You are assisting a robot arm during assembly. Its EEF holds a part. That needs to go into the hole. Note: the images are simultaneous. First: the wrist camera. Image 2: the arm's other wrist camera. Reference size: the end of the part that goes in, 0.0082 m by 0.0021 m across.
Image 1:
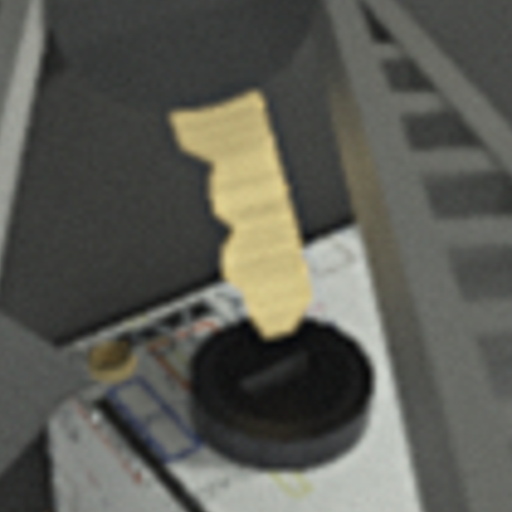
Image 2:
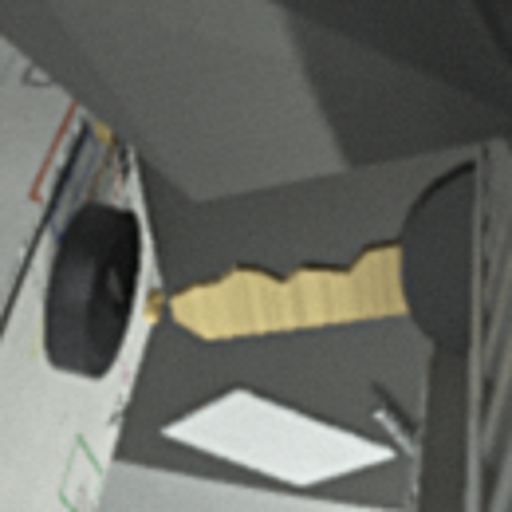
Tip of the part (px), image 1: (278, 327)
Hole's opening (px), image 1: (282, 373)
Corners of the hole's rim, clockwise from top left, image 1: (241, 383), (307, 351), (322, 364), (255, 397)
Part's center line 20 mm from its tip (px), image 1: (227, 147)
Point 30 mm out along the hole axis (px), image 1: (301, 127)
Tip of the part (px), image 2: (174, 305)
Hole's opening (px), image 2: (115, 295)
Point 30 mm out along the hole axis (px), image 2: (380, 352)
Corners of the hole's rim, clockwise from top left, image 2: (112, 266), (123, 303), (117, 321), (105, 285)
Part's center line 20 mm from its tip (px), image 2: (355, 281)
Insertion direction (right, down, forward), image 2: [-0.98, -0.20, -0.08]
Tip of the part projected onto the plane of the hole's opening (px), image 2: (113, 291)
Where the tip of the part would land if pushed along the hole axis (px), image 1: (274, 377)

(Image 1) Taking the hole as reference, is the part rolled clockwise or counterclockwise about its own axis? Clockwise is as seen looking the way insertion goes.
Clockwise

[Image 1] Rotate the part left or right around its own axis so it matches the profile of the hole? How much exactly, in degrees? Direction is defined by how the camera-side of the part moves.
32° right

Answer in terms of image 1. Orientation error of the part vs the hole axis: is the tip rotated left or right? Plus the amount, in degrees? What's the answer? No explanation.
17° right

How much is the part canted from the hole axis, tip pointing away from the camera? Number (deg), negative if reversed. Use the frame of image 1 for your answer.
-9

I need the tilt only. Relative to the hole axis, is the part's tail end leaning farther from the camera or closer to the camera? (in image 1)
Farther

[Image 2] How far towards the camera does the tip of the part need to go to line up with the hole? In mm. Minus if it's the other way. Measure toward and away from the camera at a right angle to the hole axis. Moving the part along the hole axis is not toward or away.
-1

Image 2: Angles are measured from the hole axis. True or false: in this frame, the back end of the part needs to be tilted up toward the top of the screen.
False

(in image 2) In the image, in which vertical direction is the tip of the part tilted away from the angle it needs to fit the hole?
Down
